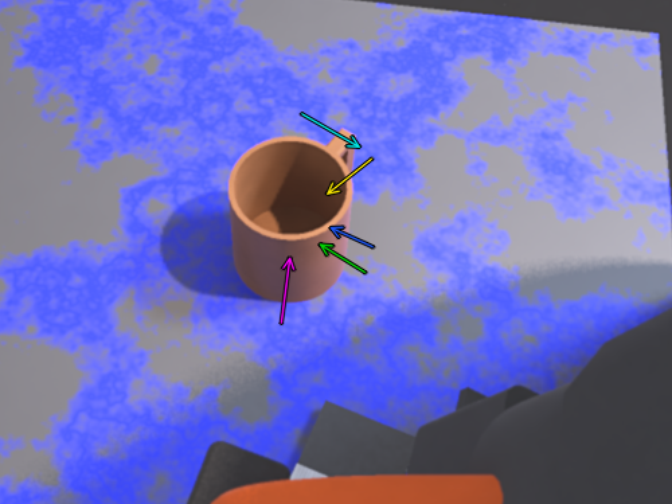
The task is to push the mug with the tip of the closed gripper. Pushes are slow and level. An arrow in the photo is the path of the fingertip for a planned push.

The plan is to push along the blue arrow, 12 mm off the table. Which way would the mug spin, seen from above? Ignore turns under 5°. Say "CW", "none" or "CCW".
CCW
